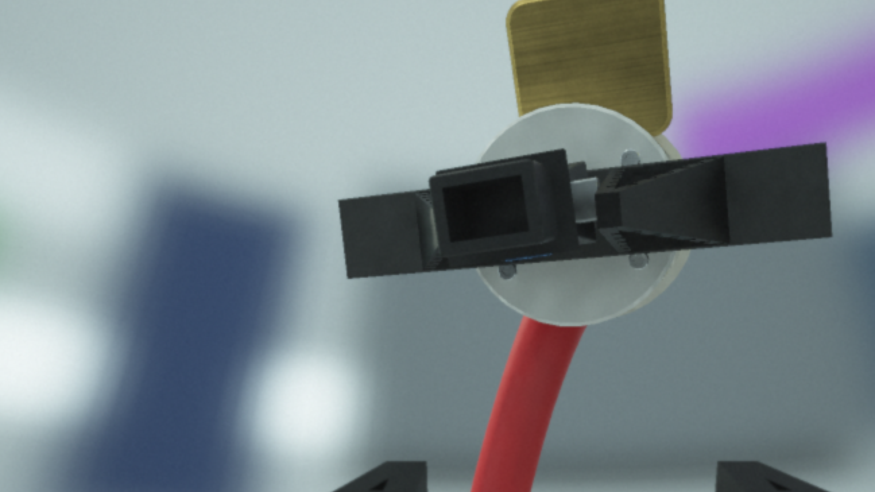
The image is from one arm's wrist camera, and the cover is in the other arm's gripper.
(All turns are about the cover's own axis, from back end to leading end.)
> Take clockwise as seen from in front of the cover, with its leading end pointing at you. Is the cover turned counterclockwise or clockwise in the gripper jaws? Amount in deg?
counterclockwise, 2.7°
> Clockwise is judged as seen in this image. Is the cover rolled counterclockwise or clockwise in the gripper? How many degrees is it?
counterclockwise, 2.7°
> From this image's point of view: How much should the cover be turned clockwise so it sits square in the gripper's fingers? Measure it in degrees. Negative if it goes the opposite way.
2.7
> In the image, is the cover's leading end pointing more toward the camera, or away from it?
toward
